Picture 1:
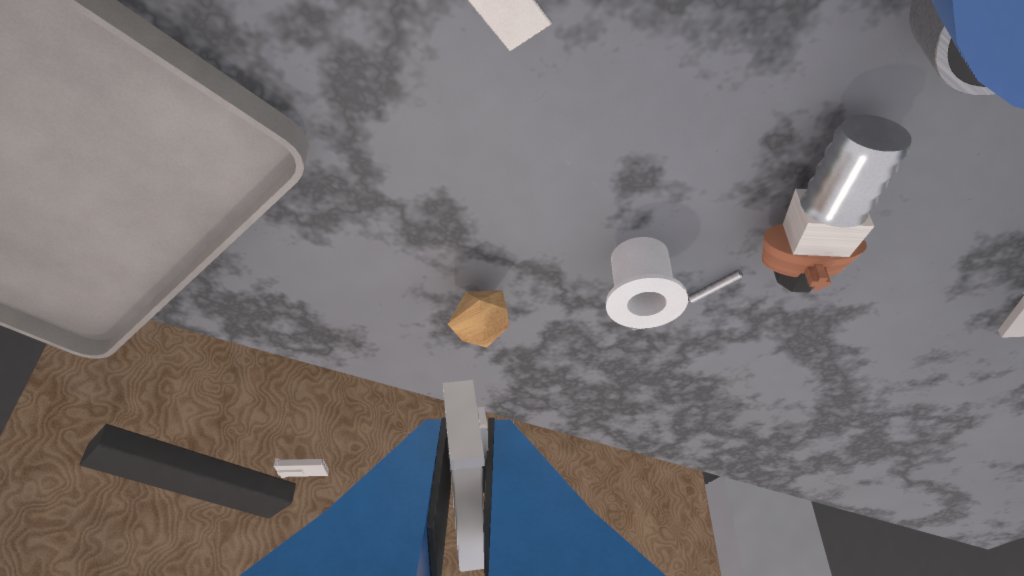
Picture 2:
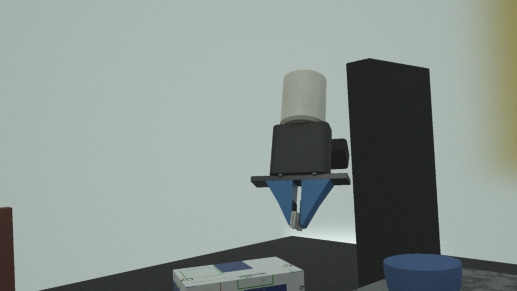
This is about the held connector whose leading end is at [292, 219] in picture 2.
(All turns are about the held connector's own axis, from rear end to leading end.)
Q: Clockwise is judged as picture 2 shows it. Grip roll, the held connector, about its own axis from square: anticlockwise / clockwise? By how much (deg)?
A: 8° clockwise
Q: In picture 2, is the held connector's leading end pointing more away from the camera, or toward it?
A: toward
